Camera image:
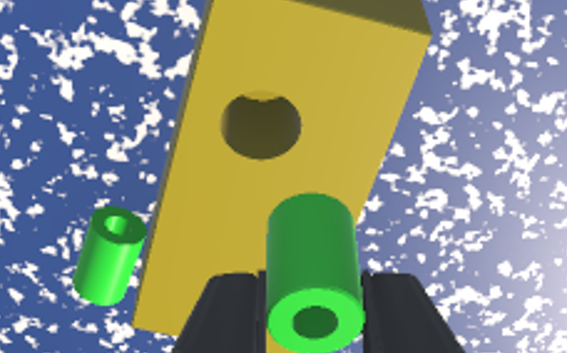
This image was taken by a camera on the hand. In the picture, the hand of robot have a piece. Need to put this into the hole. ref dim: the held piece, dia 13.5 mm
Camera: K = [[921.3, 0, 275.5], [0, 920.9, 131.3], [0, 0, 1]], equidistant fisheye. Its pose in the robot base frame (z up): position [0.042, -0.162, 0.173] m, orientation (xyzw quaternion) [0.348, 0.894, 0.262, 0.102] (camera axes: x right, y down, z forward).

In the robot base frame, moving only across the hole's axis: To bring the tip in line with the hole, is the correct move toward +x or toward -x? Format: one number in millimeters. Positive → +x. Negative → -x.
+10

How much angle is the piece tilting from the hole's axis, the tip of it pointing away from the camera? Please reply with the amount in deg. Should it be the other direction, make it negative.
0

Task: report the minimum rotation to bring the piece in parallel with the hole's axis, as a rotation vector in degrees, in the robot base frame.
[0, 0, 0]

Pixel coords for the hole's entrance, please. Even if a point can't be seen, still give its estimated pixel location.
x=260, y=126

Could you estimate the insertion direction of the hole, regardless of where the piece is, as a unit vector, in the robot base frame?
[0.00, 0.00, -1.00]

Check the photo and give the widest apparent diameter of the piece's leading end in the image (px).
87 px

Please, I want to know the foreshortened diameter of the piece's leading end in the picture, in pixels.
68 px

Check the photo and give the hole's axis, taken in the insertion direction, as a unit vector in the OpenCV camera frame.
[0.00, -0.54, 0.84]

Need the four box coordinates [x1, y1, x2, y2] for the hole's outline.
[220, 91, 301, 159]

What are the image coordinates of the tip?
x=310, y=227

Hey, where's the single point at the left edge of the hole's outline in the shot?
x=219, y=126

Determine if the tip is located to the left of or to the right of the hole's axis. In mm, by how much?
Right, 8 mm

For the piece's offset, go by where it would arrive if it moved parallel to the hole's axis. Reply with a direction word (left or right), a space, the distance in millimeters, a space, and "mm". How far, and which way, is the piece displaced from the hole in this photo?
right 8 mm

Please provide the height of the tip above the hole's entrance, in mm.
37 mm

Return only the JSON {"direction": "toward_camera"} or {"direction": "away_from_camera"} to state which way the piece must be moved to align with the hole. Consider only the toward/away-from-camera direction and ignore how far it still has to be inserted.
{"direction": "away_from_camera"}

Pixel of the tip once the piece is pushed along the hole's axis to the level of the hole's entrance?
x=304, y=102
